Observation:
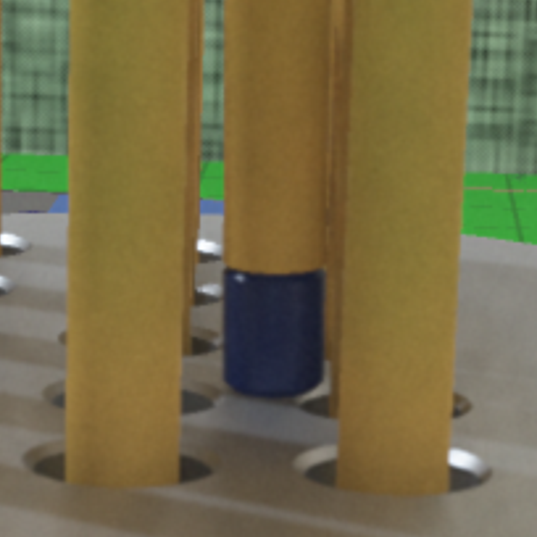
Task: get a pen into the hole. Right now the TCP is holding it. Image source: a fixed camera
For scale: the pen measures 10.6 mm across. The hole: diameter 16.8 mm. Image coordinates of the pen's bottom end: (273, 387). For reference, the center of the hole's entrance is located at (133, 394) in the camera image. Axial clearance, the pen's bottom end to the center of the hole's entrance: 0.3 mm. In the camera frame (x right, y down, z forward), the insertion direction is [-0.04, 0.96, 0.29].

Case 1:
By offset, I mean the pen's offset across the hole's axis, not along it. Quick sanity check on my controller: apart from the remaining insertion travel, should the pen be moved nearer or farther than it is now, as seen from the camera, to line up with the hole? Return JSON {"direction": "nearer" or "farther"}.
{"direction": "nearer"}

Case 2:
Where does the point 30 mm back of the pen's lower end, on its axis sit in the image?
(276, 98)

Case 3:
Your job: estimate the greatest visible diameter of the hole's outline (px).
164 px

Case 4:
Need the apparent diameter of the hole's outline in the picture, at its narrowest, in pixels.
40 px

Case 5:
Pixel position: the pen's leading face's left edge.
(231, 387)

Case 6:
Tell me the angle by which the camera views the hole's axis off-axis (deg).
76°

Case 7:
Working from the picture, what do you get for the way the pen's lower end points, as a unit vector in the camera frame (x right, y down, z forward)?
[-0.02, 0.95, 0.31]

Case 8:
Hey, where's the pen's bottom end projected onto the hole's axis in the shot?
(133, 392)

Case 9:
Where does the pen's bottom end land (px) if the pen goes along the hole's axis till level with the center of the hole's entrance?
(273, 390)
